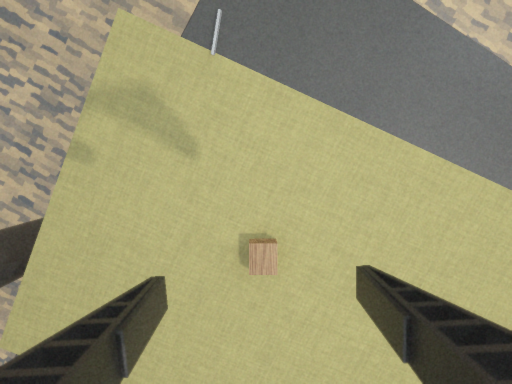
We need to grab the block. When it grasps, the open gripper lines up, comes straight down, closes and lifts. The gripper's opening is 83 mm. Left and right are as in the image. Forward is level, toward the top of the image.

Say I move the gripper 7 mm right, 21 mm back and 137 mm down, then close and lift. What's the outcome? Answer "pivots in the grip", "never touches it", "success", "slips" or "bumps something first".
success

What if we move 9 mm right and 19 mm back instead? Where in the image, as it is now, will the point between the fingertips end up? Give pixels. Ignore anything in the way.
[280, 327]

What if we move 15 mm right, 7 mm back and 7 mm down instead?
[292, 294]
